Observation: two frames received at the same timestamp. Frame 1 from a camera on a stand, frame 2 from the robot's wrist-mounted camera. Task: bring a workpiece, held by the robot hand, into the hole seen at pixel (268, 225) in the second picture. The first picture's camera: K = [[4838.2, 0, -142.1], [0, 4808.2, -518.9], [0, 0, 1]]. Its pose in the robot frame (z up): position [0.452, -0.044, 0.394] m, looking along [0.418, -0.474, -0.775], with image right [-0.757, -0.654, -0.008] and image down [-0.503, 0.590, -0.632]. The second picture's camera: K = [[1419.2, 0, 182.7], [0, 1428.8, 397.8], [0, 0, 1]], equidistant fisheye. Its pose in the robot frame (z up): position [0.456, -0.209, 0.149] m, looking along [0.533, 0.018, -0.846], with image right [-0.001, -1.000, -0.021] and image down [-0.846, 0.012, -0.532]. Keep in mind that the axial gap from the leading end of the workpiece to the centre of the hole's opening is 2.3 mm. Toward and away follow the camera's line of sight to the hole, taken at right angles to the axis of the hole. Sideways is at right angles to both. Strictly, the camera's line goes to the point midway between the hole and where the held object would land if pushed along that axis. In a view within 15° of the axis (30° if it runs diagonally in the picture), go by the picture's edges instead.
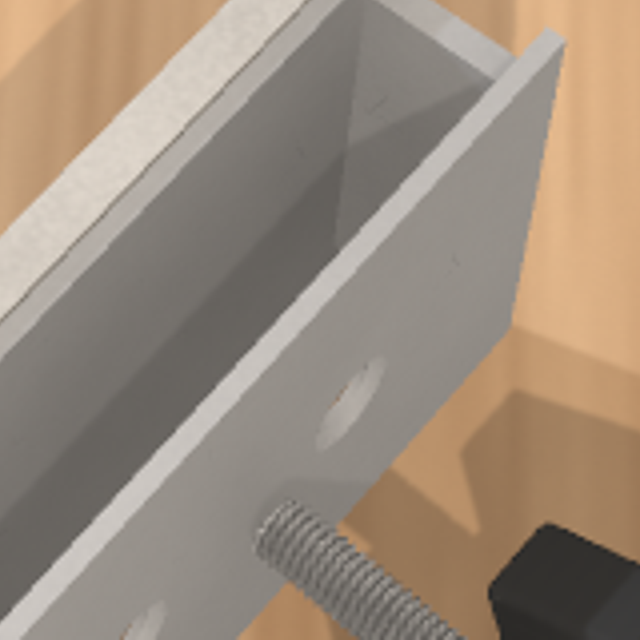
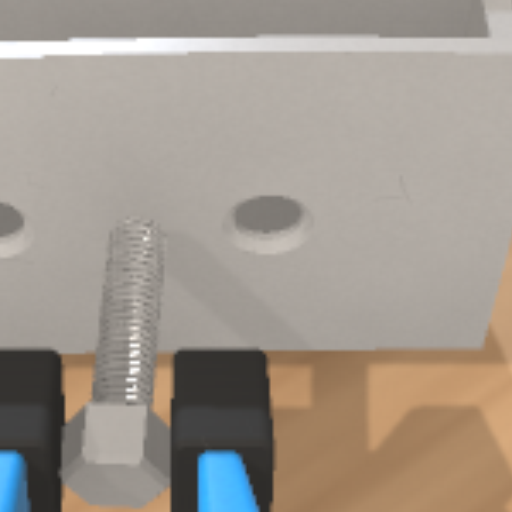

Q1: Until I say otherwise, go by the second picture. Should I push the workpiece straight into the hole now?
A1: No. Tilt the workpiece's tail end 3° to the right, pivoting on its tip. Shift the workpiece 13.5 mm to the right and 1.5 mm away from the viewer. Then guide it straight in.
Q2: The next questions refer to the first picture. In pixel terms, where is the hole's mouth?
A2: (350, 403)
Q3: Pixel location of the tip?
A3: (273, 523)
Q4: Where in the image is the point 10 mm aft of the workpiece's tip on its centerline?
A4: (367, 602)
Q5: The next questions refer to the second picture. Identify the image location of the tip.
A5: (137, 235)
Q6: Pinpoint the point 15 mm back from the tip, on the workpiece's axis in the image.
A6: (125, 358)
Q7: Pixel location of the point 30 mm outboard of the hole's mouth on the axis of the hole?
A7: (279, 480)
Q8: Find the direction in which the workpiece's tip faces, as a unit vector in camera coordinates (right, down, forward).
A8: [0.06, -0.85, 0.53]
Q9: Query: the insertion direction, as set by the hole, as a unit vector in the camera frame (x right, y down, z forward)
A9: [0.00, -0.85, 0.53]
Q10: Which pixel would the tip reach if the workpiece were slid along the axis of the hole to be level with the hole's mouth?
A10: (138, 218)
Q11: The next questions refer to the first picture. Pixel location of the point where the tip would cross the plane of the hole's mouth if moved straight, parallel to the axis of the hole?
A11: (251, 507)
